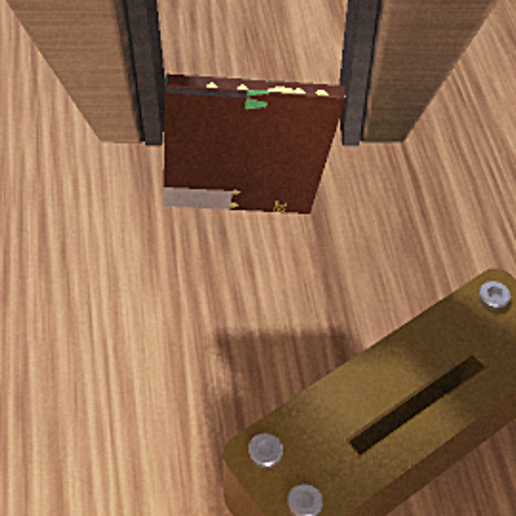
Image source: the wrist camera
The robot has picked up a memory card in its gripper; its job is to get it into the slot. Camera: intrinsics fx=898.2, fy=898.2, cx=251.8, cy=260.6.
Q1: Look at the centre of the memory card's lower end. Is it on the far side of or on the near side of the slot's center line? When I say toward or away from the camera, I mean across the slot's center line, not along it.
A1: far side
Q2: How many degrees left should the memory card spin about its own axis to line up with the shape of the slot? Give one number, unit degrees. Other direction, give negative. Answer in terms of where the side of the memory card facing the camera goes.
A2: -36
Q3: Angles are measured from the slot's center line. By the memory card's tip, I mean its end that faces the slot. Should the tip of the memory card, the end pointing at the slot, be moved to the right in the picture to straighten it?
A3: Yes
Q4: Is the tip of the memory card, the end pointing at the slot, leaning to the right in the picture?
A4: No
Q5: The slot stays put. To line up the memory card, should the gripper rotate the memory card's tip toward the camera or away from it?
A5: Rotate the tip 8° toward the camera.
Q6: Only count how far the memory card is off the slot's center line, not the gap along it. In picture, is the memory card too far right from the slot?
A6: No
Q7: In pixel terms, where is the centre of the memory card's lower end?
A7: (237, 205)
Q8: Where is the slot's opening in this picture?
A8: (418, 401)
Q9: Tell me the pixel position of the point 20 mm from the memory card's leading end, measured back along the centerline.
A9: (248, 136)
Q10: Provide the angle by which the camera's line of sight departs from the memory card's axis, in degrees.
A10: 30
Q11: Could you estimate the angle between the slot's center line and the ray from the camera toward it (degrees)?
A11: 28
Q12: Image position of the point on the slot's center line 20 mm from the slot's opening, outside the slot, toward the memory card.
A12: (445, 333)
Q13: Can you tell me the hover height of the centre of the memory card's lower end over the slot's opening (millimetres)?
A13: 3.8
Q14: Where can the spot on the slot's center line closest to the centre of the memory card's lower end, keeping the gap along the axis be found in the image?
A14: (423, 390)
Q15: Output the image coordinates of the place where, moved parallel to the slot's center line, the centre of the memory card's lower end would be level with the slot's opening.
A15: (237, 219)
